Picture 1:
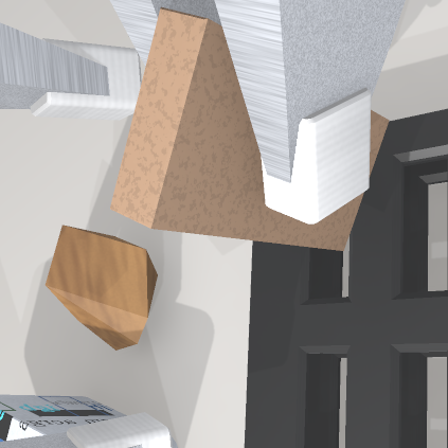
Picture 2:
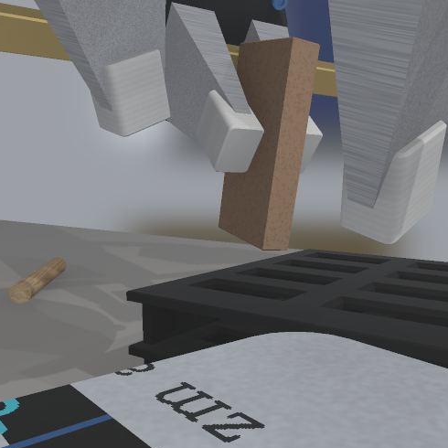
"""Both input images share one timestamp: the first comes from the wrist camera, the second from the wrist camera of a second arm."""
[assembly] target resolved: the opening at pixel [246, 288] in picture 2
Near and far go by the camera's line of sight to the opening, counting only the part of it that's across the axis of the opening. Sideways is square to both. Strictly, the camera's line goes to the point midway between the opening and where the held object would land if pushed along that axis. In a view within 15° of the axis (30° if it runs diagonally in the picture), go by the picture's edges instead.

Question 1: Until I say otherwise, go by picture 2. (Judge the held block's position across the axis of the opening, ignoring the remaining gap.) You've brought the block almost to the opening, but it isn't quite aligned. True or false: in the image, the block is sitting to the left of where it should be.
False
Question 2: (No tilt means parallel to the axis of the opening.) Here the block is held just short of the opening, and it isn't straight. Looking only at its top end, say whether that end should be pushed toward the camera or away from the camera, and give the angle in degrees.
Away from the camera, 6°
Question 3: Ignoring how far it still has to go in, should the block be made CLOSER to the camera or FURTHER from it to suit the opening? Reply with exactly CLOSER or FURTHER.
CLOSER
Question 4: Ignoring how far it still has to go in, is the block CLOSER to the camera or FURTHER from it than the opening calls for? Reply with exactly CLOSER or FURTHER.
FURTHER
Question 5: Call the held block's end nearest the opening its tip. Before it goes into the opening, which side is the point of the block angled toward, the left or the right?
It's angled toward the left.
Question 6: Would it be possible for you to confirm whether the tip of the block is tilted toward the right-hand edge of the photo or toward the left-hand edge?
It is tilted toward the left-hand edge.
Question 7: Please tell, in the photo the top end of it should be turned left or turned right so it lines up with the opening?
left
